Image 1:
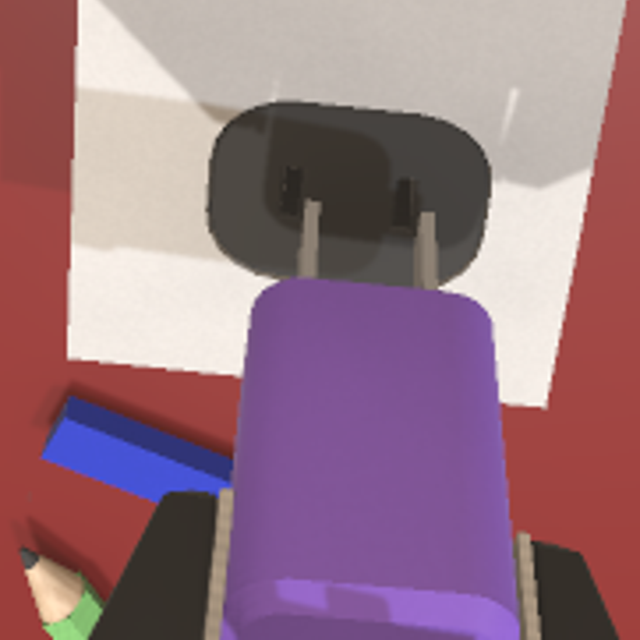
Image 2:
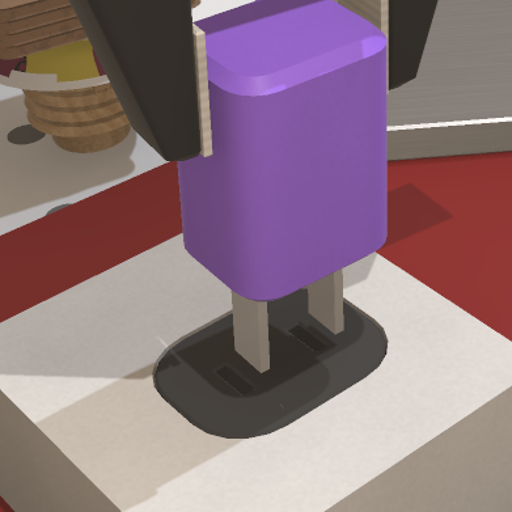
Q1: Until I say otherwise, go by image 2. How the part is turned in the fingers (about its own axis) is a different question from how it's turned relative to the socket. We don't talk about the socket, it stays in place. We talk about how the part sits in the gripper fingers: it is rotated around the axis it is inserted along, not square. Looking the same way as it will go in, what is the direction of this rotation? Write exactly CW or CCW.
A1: CCW
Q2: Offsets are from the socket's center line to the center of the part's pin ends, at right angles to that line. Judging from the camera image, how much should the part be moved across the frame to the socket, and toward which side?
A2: 2.8 mm toward the left
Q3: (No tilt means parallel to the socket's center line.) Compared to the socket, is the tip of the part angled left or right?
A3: Left.
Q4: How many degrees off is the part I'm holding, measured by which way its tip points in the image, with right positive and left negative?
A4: -2.7°
